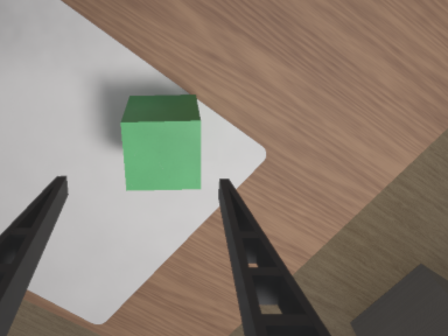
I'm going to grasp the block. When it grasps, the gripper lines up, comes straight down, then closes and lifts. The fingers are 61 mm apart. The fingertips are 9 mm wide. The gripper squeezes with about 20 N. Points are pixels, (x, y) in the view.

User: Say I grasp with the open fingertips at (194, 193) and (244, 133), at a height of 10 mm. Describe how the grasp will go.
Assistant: The fingers miss it, and close on air.
